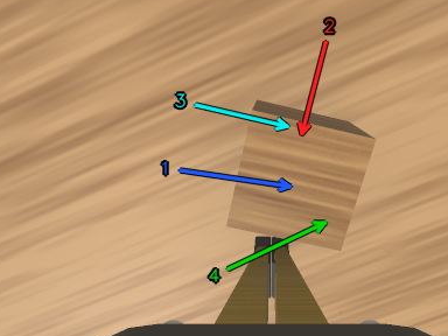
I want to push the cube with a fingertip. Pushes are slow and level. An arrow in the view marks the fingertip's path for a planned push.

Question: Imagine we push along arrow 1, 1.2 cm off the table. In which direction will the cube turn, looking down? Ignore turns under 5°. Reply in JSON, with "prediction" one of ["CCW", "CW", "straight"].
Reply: {"prediction": "CCW"}
